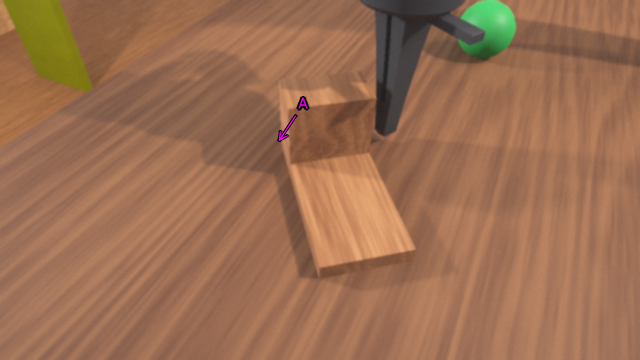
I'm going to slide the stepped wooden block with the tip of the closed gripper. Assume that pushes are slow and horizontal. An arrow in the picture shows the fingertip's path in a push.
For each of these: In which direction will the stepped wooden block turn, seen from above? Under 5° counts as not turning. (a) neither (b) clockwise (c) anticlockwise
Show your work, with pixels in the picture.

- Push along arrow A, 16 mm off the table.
Center of mass: (332, 151)
Path: (295, 115) to (279, 140)
Looking along the push, its line passes 41 mm right of the center of mass.
Pushing on the right turns it counterclockwise.
Answer: c
